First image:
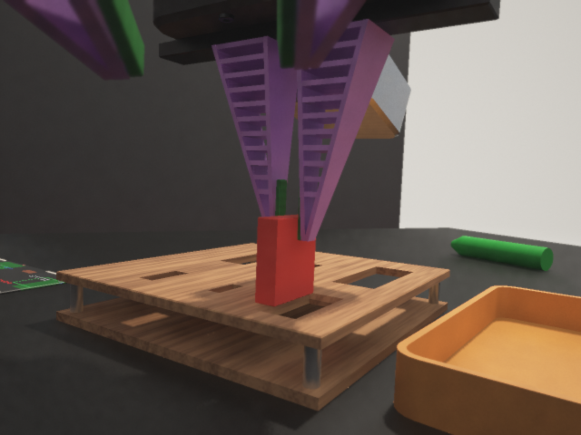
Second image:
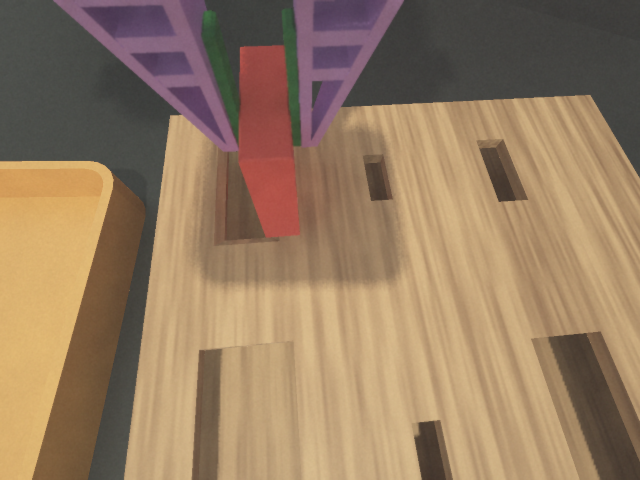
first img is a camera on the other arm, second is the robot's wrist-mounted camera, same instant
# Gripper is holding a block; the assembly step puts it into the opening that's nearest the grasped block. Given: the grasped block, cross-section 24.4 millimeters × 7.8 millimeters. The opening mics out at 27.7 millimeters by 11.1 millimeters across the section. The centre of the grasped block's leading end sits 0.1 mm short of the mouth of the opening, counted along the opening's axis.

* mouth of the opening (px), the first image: [302, 304]
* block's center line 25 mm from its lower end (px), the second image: [266, 112]
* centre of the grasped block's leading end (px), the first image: [285, 297]
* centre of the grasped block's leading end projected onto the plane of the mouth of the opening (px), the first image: [285, 298]
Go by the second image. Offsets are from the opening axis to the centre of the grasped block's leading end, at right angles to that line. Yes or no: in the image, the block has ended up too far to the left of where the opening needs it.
No
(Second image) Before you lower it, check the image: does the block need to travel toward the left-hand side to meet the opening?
Yes
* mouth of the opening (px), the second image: [246, 185]
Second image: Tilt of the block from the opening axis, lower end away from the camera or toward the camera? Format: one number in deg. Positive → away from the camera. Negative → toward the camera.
0
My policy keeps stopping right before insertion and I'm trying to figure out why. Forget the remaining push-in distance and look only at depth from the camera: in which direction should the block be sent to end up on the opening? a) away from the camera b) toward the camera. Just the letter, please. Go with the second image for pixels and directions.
a
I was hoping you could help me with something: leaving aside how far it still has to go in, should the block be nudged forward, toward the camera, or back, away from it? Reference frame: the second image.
back
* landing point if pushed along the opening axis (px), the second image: [280, 191]
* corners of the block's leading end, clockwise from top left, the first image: [254, 302], [295, 289], [313, 293], [274, 307]
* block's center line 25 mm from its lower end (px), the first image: [288, 226]
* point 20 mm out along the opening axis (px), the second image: [225, 126]
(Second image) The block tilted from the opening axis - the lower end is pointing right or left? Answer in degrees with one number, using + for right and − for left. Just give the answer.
0
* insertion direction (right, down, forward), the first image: [-0.04, 1.00, 0.08]
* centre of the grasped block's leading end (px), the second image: [280, 191]
